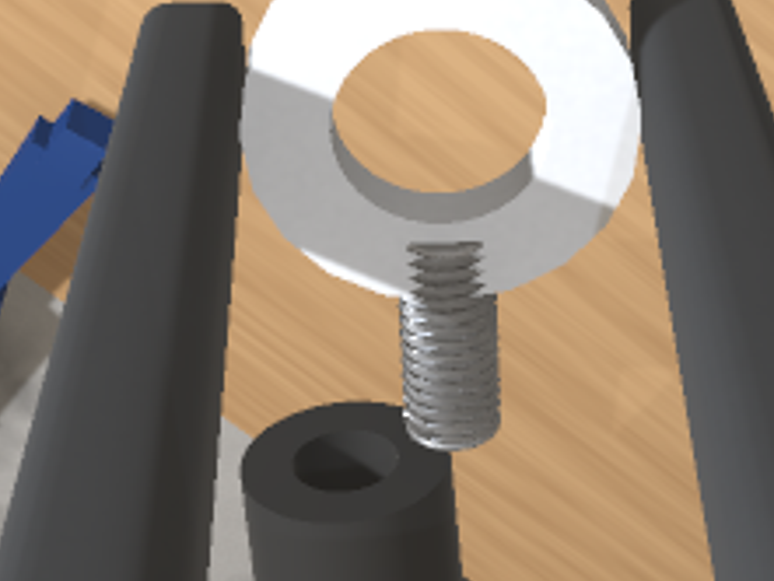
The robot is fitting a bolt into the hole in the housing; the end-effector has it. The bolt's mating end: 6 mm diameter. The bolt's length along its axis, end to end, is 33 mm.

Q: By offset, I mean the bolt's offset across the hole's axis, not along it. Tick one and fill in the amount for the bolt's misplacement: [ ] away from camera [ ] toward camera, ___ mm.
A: Away from camera, 2.1 mm

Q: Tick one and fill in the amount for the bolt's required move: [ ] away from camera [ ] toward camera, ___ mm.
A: Toward camera, 2.1 mm

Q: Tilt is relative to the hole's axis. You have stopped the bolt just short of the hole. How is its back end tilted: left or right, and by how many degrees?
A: Right, 3°

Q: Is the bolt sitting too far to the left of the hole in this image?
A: No
